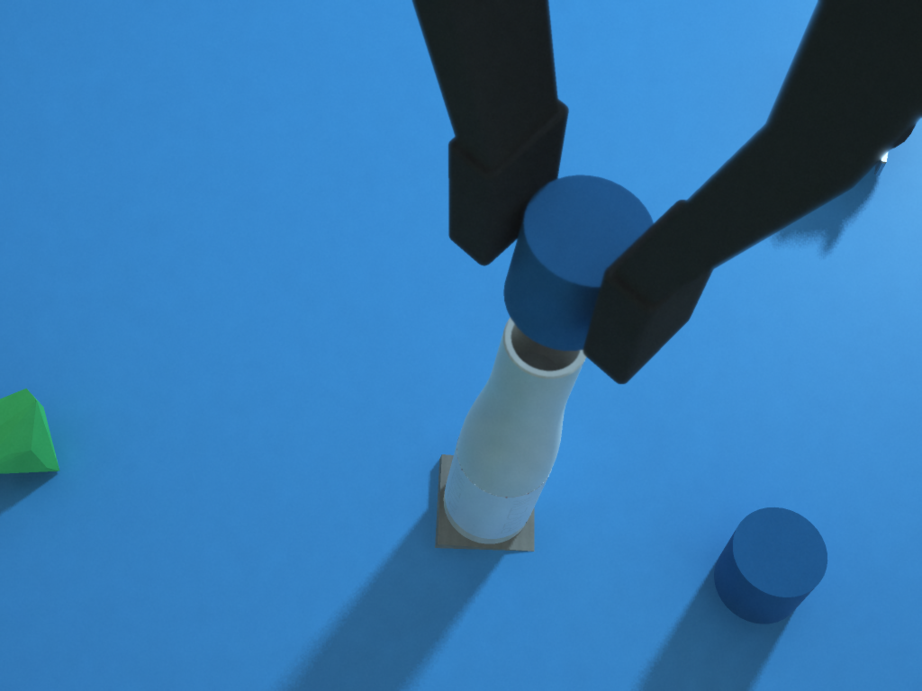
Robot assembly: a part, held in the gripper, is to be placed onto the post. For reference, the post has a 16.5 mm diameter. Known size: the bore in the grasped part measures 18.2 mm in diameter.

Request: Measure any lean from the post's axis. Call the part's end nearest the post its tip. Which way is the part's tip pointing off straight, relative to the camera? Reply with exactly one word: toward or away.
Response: away
